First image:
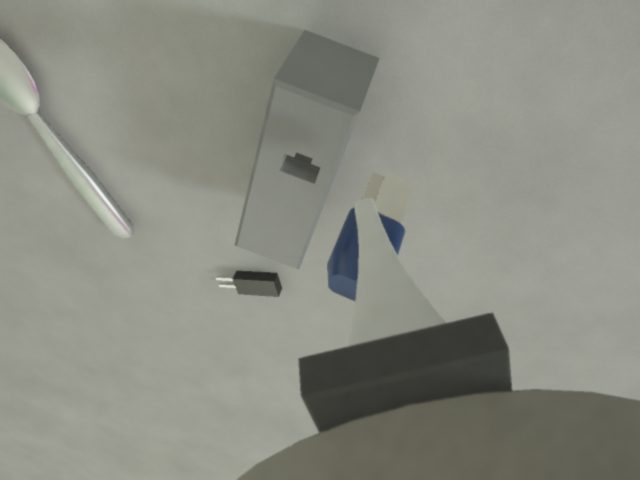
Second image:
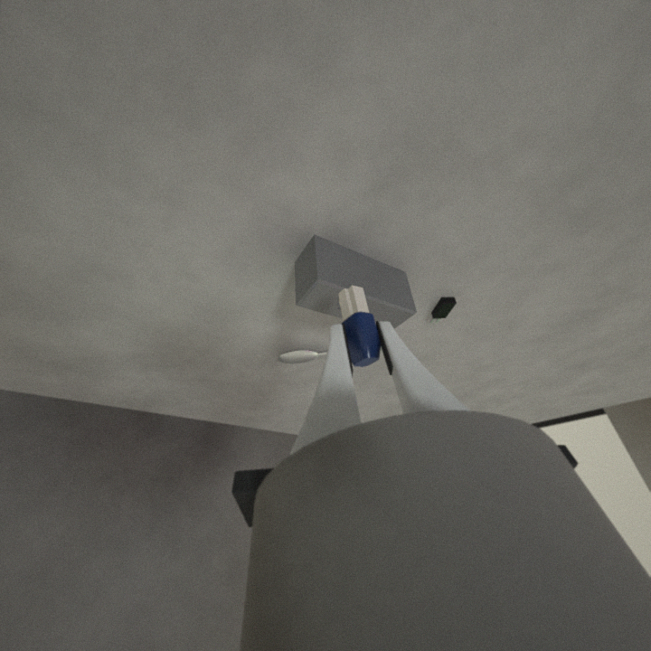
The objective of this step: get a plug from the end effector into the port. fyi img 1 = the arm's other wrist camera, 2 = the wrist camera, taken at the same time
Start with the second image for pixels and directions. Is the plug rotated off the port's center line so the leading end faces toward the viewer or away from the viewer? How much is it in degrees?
7 degrees toward
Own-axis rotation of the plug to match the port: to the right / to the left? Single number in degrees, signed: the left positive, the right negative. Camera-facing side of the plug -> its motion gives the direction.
0
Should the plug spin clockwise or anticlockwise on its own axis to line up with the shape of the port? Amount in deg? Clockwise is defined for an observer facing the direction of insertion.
0 degrees
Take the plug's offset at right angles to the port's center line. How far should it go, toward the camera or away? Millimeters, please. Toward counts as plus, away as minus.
-32.0 mm
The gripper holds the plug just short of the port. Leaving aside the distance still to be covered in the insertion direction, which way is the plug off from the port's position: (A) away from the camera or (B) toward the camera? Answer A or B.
B
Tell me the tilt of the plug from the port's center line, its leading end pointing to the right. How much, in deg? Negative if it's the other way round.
-4
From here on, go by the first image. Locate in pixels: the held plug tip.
[389, 187]
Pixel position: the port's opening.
[299, 169]
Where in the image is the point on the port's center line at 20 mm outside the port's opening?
[281, 208]
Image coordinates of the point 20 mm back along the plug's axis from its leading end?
[369, 240]
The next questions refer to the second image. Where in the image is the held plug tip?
[350, 292]
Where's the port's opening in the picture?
[347, 304]
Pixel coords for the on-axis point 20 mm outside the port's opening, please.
[351, 333]
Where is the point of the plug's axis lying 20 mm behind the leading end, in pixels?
[358, 329]
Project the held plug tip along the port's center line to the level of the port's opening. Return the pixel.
[346, 268]
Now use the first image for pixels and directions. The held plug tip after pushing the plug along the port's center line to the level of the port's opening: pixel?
[397, 154]
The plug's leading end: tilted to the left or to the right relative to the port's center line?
Right
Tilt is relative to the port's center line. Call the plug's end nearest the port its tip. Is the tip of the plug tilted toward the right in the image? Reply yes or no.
yes
